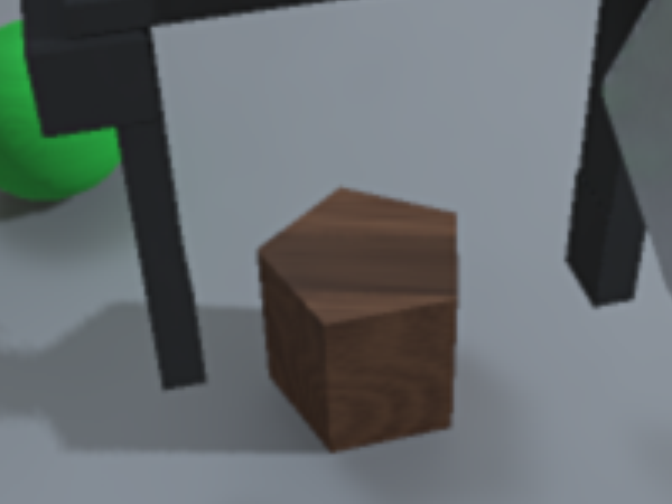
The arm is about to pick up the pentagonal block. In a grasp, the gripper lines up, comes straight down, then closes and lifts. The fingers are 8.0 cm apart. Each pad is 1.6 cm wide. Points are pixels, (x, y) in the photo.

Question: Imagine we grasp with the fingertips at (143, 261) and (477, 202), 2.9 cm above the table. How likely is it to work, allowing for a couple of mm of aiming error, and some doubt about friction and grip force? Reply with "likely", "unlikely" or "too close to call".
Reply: unlikely
